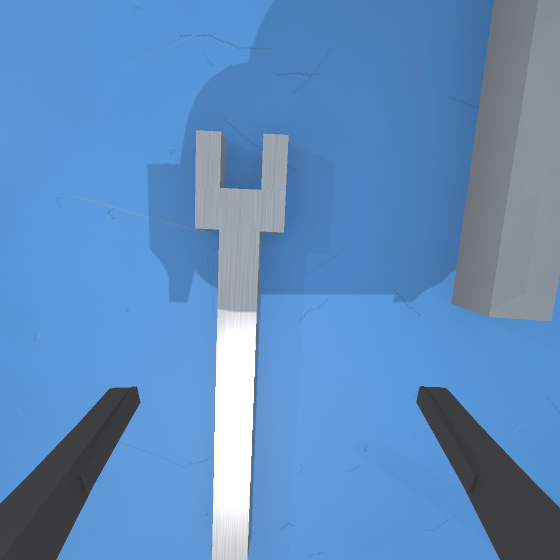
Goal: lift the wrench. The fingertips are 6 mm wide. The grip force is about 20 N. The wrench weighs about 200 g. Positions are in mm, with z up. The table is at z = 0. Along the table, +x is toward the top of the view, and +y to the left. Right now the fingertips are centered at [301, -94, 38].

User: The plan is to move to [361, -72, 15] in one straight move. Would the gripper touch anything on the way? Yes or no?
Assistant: No

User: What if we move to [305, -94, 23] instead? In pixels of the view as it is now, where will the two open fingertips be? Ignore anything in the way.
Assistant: [158, 359] and [397, 359]
